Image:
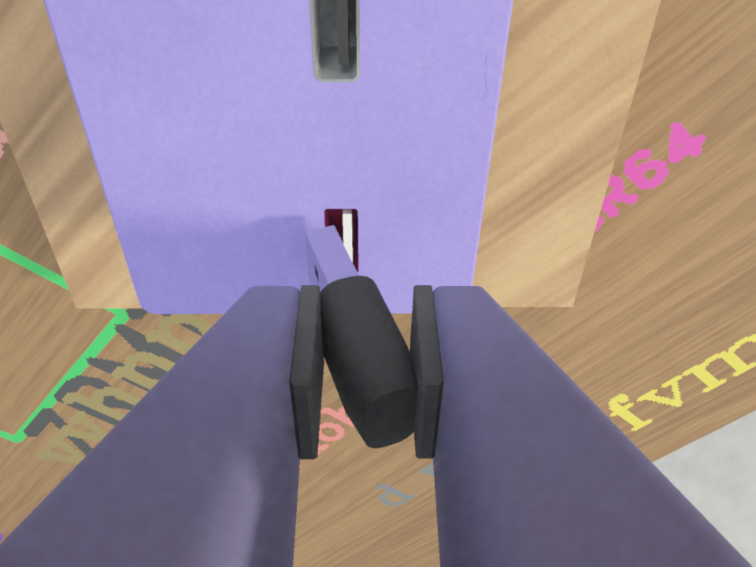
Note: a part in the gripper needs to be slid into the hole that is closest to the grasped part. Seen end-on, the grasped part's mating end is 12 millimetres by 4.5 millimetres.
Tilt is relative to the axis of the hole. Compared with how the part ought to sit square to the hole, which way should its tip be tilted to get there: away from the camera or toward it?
Away from the camera

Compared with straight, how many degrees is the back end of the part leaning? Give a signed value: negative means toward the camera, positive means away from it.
+4°

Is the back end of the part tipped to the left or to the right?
right

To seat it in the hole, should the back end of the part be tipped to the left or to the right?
left

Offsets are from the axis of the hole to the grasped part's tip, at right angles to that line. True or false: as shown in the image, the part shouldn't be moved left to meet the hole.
True

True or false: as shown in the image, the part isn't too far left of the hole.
False

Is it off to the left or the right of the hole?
left
